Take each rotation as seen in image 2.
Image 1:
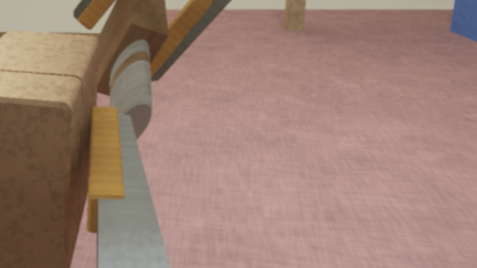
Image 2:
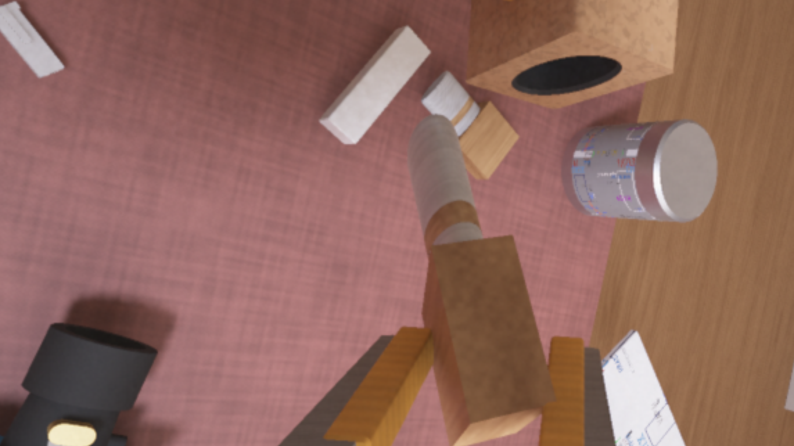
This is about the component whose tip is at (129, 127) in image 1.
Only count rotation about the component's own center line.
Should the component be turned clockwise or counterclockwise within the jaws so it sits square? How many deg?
Counterclockwise, 14.2°

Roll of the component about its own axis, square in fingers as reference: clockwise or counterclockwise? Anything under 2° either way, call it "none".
Clockwise

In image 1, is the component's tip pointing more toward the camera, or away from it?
Toward
